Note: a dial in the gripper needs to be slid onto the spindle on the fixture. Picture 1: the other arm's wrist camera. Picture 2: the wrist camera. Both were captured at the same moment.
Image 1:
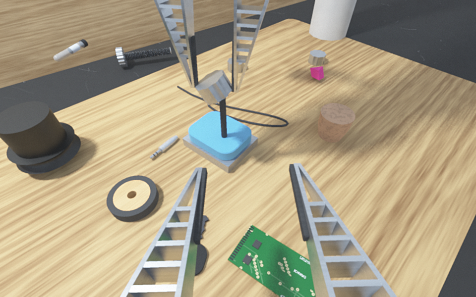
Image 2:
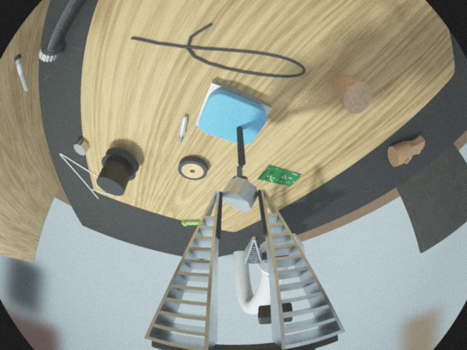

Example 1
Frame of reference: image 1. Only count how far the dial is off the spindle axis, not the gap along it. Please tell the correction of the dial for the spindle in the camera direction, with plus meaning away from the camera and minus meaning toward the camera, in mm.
+13 mm

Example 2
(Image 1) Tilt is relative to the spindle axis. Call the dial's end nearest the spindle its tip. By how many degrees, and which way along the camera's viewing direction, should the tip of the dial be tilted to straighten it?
7° away from the camera

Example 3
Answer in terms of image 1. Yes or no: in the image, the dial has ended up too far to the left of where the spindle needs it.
Yes

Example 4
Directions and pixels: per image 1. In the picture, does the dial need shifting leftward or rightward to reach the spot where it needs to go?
It needs shifting rightward.

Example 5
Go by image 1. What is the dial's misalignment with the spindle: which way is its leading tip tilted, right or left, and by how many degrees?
Right, 28 degrees
